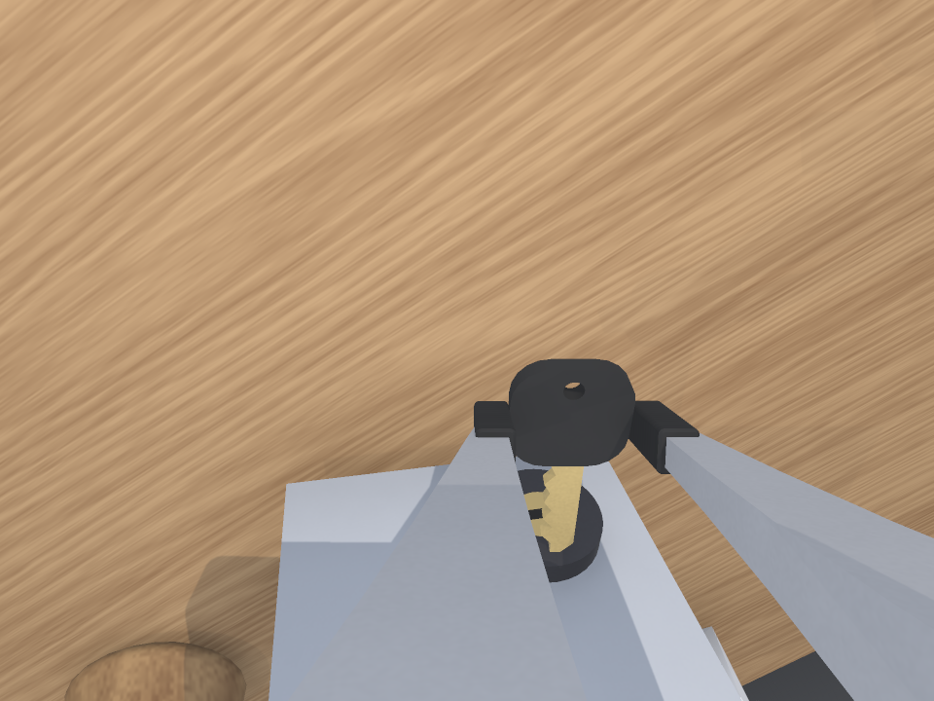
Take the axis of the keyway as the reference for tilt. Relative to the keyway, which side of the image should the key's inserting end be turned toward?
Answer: Left
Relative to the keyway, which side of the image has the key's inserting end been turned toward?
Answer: Right
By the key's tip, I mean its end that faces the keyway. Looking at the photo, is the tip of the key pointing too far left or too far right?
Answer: It's pointing too far right.
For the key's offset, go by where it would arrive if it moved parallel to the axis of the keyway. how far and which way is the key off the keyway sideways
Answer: 4.2 mm right
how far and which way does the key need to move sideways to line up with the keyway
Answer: 4.2 mm left
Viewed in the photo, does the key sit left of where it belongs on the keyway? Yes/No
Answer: No
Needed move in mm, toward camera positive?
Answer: -9.2 mm
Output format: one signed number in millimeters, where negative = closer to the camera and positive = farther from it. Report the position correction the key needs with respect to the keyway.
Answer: 9.2
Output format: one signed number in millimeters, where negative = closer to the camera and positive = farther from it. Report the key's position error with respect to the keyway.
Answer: -9.2
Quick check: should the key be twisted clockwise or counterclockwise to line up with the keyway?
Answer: counterclockwise
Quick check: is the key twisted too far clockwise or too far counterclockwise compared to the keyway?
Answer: clockwise
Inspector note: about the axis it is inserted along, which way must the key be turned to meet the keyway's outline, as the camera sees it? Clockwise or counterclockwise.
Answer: counterclockwise
